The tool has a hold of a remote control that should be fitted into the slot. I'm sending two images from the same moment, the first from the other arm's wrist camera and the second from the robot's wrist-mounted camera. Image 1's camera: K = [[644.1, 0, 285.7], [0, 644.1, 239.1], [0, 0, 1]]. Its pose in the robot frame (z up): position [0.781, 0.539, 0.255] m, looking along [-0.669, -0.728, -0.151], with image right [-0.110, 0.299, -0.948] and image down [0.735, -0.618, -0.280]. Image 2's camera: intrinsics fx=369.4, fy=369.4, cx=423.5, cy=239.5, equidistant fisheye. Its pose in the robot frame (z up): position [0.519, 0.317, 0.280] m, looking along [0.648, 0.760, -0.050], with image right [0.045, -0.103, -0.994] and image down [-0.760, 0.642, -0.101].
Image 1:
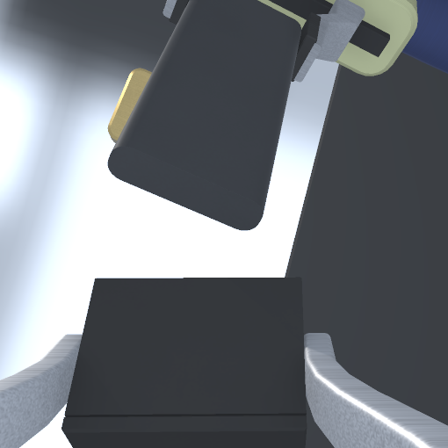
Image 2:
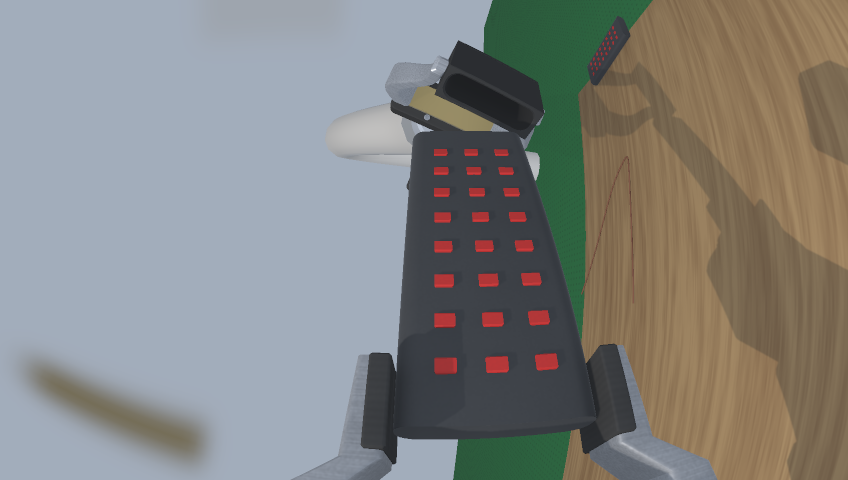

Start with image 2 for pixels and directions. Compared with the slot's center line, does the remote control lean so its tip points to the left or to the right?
left
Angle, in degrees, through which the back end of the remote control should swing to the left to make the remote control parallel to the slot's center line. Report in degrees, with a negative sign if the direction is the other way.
9
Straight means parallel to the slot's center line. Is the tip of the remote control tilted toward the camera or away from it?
away
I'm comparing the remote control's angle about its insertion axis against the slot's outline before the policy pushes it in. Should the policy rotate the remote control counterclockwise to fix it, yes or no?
No.
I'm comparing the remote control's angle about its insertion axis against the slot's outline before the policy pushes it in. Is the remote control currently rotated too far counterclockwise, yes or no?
Yes.
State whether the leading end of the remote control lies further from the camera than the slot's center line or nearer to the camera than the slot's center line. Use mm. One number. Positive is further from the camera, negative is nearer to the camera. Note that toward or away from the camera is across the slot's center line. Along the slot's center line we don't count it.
4.2
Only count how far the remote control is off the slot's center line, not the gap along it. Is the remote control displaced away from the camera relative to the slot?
Yes
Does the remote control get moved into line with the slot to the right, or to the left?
right
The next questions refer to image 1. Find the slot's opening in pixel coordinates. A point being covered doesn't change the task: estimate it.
[202, 297]
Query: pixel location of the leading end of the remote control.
[186, 190]
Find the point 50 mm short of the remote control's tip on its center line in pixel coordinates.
[219, 96]
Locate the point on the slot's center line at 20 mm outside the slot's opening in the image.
[207, 239]
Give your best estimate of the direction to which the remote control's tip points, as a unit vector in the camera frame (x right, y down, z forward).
[-0.11, 0.69, -0.71]
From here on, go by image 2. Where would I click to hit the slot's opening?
[490, 103]
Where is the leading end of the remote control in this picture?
[467, 144]
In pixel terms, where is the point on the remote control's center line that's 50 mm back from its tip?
[478, 225]
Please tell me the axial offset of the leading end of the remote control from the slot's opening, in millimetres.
32.3 mm
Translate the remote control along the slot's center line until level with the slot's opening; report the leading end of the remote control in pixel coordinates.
[472, 109]
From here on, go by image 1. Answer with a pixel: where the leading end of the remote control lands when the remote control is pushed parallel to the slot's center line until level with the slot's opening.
[175, 281]
